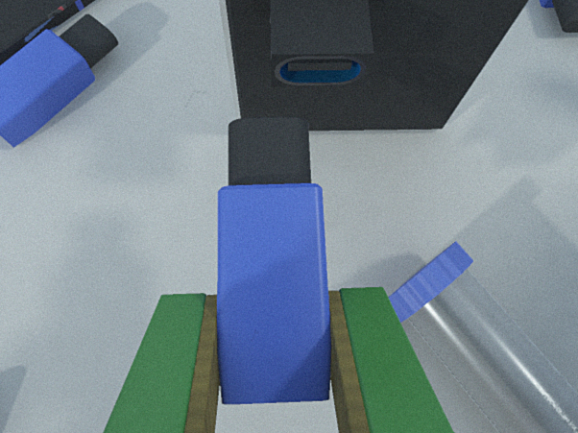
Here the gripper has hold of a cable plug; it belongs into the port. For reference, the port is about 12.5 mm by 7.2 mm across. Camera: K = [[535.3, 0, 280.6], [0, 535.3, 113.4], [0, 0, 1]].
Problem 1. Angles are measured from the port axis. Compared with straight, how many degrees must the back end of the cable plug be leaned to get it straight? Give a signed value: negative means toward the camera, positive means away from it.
-8°
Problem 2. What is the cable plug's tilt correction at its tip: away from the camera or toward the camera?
The tip needs 8° away from the camera.
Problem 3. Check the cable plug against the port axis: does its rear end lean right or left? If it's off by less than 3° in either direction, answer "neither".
neither
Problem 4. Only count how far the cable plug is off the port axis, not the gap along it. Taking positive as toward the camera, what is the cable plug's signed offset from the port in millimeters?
-3 mm
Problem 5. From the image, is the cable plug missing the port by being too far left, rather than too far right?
Yes
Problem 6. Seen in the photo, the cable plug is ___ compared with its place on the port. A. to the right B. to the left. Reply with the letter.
B
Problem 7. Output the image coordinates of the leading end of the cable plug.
[268, 123]
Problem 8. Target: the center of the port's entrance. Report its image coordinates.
[320, 71]
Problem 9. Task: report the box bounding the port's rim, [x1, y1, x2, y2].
[279, 58, 360, 82]
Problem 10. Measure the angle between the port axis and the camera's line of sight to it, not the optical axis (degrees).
59
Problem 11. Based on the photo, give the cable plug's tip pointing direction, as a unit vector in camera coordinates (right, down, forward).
[-0.03, -0.95, 0.32]
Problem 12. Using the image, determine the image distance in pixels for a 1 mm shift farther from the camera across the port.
3.3
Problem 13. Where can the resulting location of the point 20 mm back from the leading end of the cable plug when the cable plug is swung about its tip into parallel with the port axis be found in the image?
[269, 256]
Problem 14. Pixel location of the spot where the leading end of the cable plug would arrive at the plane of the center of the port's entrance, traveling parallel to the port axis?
[267, 81]
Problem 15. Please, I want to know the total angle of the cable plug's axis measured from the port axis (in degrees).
8
